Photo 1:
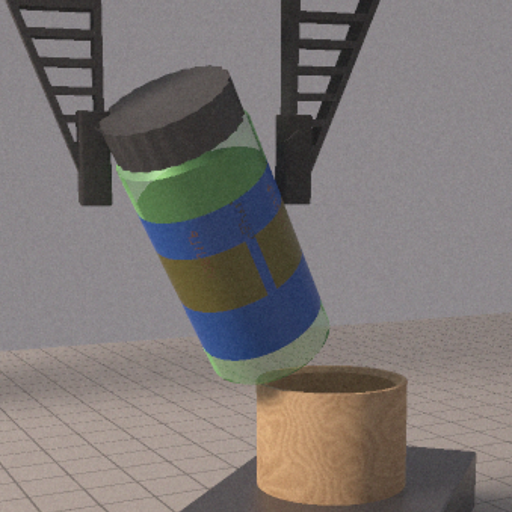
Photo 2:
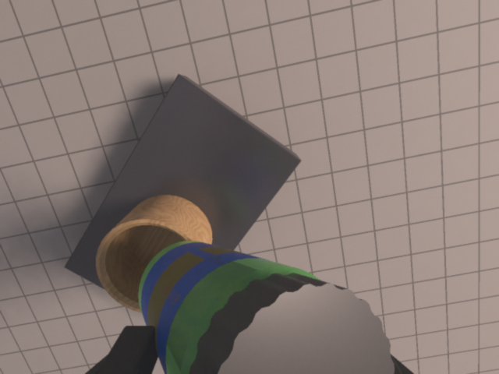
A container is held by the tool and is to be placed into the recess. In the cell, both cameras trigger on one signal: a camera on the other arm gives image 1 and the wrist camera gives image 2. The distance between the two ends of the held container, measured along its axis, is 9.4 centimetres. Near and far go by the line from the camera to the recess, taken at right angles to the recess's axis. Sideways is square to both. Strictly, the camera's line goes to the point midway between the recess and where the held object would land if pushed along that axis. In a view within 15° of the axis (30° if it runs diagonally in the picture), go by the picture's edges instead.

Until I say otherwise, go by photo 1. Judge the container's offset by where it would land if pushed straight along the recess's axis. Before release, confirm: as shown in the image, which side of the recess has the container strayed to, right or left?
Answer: Left
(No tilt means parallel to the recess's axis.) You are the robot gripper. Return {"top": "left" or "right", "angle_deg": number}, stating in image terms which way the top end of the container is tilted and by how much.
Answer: {"top": "left", "angle_deg": 18}
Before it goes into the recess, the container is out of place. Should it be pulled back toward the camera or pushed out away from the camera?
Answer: Pushed out
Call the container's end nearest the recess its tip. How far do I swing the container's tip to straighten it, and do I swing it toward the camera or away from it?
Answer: 28°, toward the camera
